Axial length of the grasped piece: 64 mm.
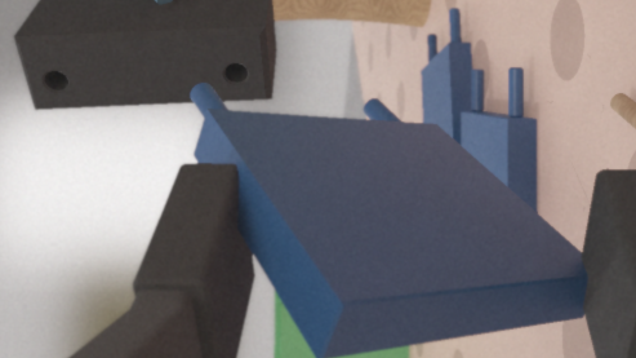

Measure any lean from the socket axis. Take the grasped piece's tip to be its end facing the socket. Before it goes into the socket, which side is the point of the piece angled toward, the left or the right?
It's angled toward the left.

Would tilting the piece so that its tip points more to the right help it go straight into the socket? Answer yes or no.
yes

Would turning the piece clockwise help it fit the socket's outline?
No.

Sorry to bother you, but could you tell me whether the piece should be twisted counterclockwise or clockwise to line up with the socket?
Counterclockwise

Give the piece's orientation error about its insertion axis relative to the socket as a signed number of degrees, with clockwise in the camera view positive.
24°

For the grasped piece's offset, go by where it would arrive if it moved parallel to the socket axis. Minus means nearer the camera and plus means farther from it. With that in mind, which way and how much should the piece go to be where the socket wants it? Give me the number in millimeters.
+13.9 mm

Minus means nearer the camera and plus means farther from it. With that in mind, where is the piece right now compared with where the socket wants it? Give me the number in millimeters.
-13.9 mm

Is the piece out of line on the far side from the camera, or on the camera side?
On the camera side, 13.9 mm.

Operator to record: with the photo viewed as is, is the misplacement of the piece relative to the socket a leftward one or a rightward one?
Rightward

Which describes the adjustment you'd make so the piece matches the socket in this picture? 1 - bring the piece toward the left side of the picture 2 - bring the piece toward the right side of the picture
1

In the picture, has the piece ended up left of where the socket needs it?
No

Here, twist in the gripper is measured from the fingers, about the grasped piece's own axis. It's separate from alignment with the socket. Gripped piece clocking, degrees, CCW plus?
-24°

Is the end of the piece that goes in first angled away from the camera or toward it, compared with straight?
away

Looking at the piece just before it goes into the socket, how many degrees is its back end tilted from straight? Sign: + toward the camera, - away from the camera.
+9°
